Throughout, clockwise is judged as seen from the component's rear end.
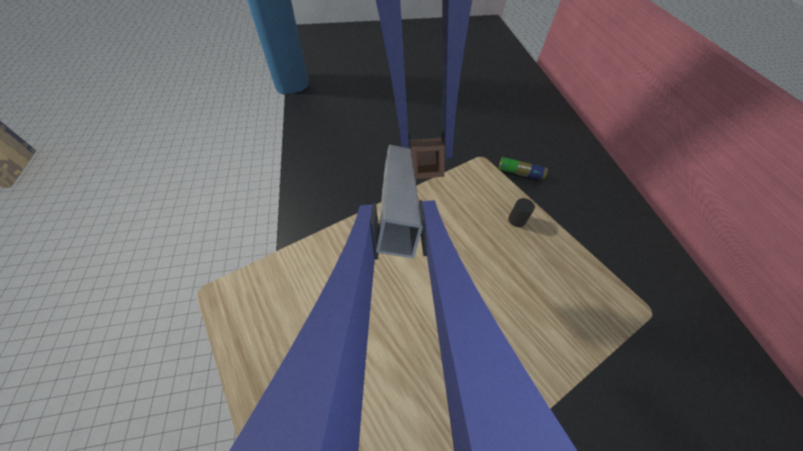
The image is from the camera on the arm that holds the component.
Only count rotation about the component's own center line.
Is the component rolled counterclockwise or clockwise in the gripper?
Clockwise

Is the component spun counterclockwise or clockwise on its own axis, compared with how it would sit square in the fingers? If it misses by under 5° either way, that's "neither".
Clockwise
